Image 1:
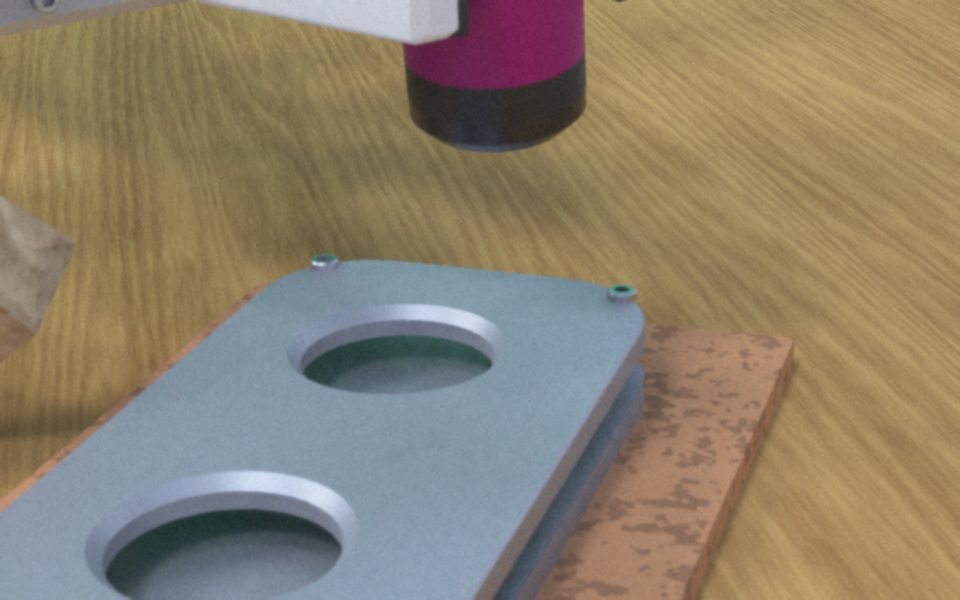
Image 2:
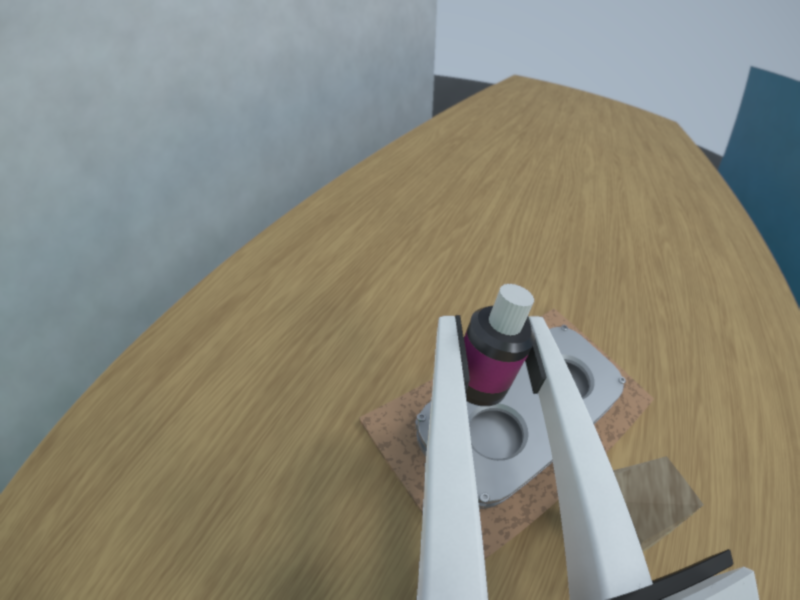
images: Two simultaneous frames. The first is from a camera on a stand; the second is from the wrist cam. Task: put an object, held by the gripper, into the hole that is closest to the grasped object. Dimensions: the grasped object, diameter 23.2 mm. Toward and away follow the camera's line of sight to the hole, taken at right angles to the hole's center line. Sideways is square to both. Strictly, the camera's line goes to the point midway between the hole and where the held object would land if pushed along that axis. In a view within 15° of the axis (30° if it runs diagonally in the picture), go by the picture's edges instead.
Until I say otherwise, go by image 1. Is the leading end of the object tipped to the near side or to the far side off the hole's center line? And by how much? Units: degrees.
Far side, 10°
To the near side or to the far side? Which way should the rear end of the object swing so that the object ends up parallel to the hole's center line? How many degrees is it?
Far side, 10°
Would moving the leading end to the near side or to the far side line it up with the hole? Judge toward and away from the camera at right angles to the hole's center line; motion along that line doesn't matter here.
Near side
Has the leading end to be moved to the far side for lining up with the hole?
No
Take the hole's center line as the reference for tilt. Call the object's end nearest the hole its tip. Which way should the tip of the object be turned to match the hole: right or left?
Left
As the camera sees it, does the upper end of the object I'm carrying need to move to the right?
Yes
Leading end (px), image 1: (498, 117)
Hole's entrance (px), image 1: (397, 346)
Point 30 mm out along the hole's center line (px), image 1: (387, 133)
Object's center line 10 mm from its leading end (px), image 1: (494, 48)
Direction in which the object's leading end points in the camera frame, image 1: [0.06, 0.84, 0.54]
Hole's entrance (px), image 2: (497, 430)
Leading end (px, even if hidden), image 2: (477, 385)
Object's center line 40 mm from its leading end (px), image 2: (512, 305)
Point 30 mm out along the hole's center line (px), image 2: (514, 396)
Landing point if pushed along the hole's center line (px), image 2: (465, 421)
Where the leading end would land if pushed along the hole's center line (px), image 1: (503, 330)
